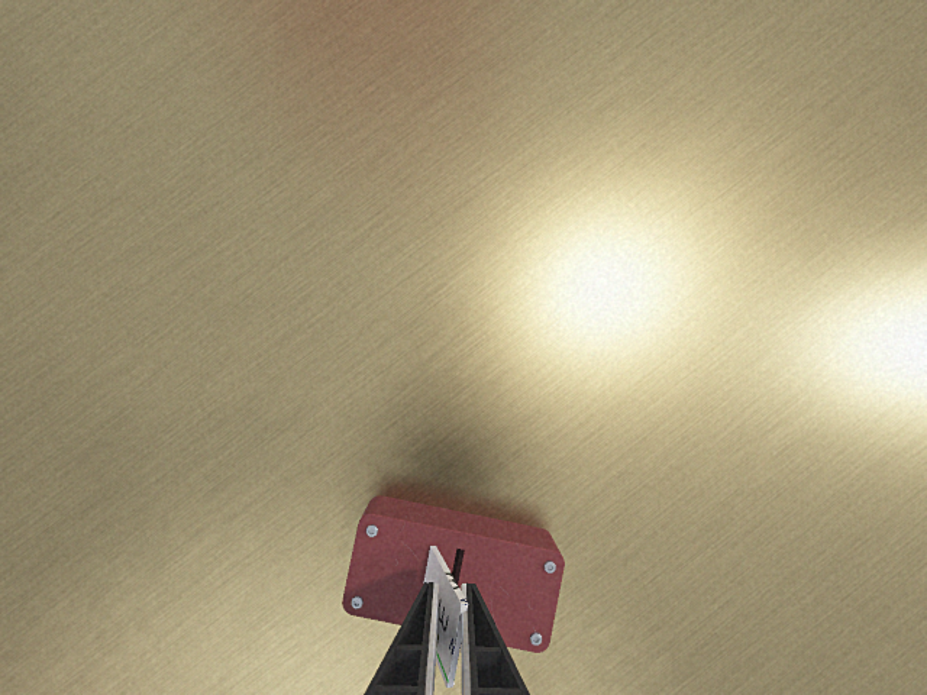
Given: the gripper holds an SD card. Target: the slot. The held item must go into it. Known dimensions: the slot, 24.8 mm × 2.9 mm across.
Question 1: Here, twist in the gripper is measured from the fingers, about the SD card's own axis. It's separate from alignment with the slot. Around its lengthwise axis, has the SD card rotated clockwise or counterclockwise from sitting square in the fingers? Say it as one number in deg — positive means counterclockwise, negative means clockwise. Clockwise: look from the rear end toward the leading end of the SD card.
-10

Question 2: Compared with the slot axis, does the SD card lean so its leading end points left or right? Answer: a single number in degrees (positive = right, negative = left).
-19

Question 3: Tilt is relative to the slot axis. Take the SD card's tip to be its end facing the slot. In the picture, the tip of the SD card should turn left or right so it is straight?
right

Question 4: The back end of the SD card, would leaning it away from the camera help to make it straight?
No

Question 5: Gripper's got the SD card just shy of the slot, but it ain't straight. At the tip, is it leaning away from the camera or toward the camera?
Toward

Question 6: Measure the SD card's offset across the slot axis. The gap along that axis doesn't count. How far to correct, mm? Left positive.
-9.7 mm

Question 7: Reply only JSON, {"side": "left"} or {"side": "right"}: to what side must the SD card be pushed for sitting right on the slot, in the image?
{"side": "right"}

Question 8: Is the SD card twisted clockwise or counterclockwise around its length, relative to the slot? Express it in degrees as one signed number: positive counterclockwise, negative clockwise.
1
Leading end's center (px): [427, 579]
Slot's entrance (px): [453, 583]
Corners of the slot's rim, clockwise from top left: [456, 548], [464, 549], [451, 619], [443, 617]
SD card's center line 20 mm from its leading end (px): [444, 617]
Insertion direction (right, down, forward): [-0.01, 0.03, 1.00]
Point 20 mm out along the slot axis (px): [454, 619]
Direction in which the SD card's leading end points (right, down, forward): [-0.33, -0.05, 0.94]

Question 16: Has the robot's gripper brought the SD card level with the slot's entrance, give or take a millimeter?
Yes
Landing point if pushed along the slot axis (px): [427, 578]
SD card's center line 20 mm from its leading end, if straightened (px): [423, 614]
